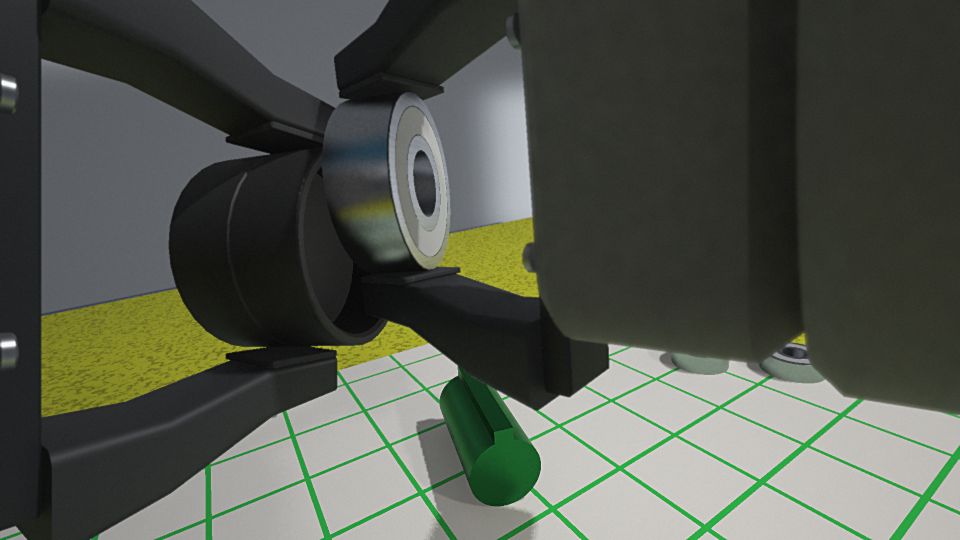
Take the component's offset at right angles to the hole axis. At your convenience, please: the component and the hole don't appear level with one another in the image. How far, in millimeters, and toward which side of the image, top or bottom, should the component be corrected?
Toward the bottom, 14.6 mm
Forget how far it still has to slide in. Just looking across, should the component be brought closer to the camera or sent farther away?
closer
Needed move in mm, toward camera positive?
5.3 mm
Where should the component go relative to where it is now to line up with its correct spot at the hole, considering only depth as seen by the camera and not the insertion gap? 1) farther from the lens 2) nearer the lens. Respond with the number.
2
